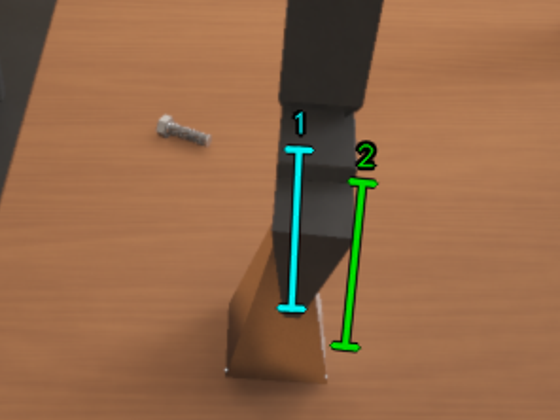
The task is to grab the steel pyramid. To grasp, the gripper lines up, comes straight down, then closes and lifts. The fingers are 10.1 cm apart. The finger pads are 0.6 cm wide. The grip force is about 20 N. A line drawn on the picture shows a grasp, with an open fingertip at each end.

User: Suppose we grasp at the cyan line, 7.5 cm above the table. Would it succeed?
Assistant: Yes
